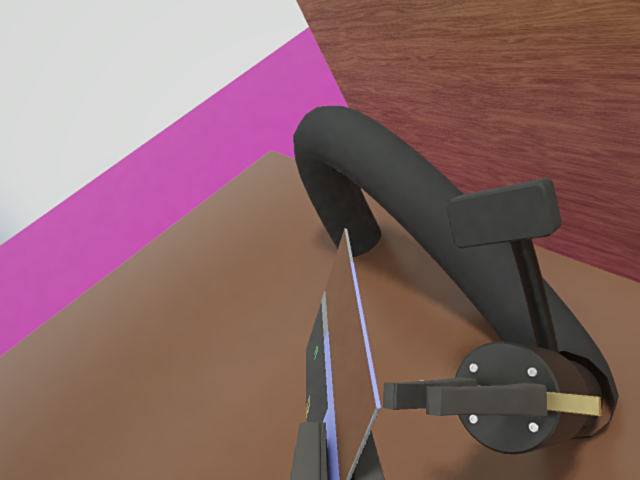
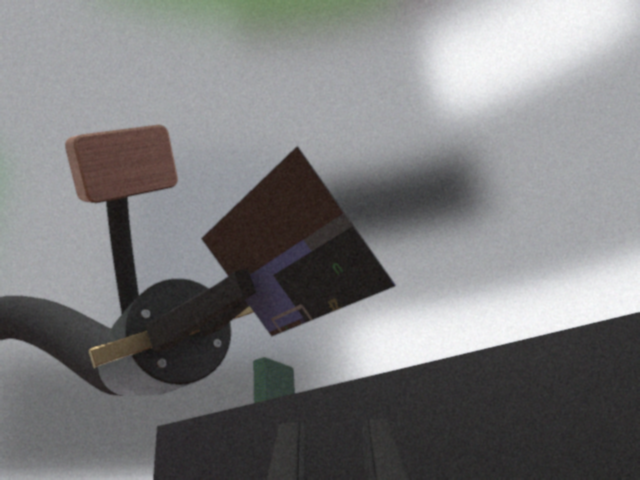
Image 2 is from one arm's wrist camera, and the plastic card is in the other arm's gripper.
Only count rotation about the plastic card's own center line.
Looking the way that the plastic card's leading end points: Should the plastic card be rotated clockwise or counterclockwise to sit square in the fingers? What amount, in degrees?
18 deg counterclockwise

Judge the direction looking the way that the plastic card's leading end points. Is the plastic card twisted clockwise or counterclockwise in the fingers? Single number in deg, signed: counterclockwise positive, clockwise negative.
-18

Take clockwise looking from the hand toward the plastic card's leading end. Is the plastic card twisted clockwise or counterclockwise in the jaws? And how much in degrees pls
18 deg clockwise

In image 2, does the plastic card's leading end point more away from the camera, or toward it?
Toward
